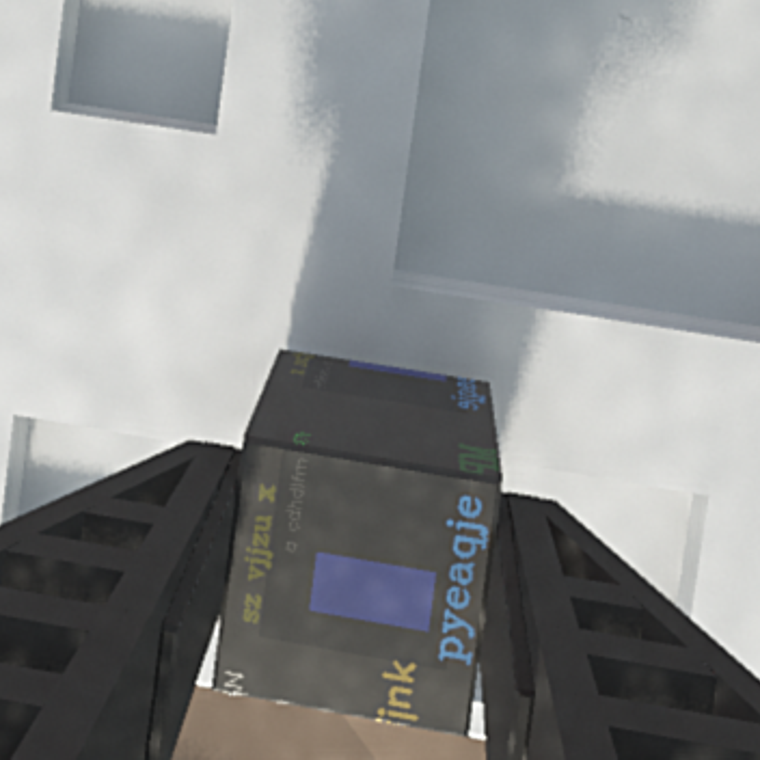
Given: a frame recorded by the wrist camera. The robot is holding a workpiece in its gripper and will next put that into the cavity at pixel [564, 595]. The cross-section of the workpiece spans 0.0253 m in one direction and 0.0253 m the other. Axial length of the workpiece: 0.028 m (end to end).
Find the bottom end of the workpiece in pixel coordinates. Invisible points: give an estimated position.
(370, 467)

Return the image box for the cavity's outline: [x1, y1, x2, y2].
[423, 453, 709, 739]

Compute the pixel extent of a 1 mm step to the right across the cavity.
8.4

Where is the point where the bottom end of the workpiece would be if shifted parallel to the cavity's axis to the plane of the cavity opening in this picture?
(371, 458)

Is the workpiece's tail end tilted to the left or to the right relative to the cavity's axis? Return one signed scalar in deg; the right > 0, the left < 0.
0

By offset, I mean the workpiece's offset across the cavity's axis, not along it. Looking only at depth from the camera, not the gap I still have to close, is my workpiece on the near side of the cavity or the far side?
It's on the near side.

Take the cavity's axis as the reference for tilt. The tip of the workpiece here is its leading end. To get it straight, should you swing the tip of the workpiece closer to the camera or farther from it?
closer

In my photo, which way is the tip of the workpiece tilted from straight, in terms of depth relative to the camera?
Away from the camera

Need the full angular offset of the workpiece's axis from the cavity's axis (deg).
2
